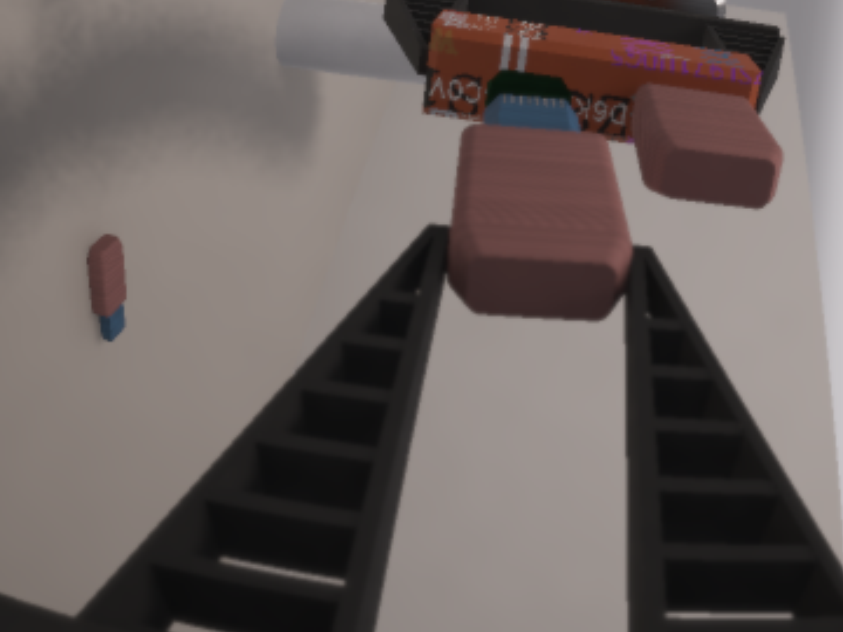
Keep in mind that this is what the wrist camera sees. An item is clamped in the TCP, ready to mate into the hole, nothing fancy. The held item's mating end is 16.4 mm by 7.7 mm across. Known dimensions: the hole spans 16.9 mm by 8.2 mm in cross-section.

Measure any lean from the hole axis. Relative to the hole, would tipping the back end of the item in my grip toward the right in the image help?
No
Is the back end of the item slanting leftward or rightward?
It slants rightward.
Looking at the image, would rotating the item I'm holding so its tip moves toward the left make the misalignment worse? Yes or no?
Yes
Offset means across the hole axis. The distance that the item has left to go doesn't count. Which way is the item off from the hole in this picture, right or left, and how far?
Right, 1 mm
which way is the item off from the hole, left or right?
right
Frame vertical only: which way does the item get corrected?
Toward the bottom
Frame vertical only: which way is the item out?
Toward the top
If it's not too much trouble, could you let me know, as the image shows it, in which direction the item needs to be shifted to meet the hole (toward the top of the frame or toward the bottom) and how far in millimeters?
Toward the bottom of the frame, 1 mm
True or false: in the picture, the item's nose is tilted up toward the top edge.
True
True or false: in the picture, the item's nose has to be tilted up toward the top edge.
False
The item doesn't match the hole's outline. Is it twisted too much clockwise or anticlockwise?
anticlockwise
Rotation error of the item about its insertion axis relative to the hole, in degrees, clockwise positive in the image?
-3
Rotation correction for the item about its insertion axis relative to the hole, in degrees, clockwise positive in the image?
+3
